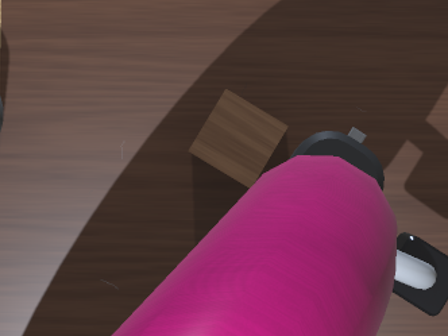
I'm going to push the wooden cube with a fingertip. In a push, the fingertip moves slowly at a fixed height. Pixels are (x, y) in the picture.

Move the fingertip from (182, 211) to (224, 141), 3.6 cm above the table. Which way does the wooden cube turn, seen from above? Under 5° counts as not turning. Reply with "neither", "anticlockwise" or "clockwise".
clockwise
